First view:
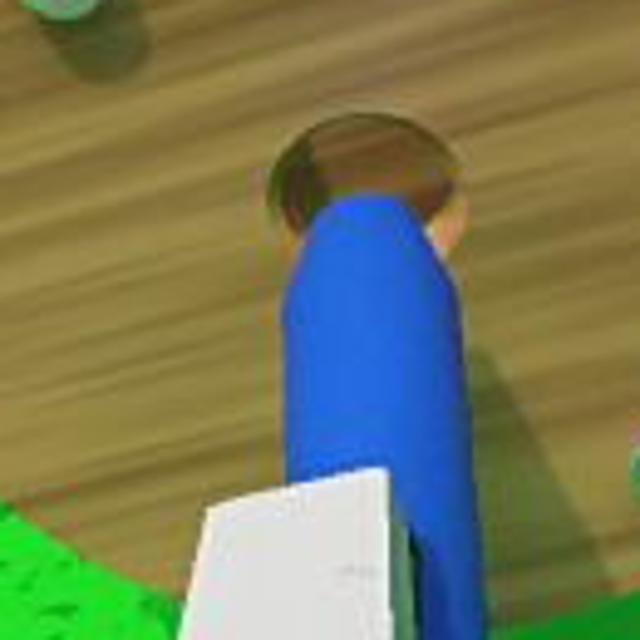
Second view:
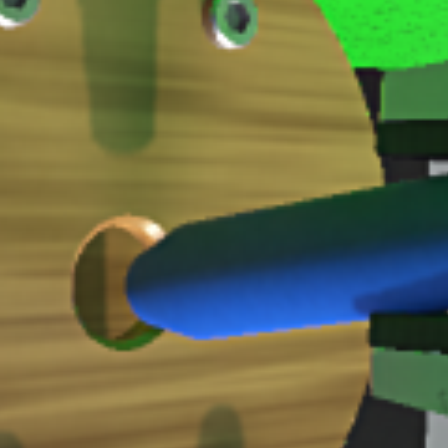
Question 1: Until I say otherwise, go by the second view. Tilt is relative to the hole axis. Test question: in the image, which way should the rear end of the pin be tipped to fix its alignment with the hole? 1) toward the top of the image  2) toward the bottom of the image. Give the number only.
2
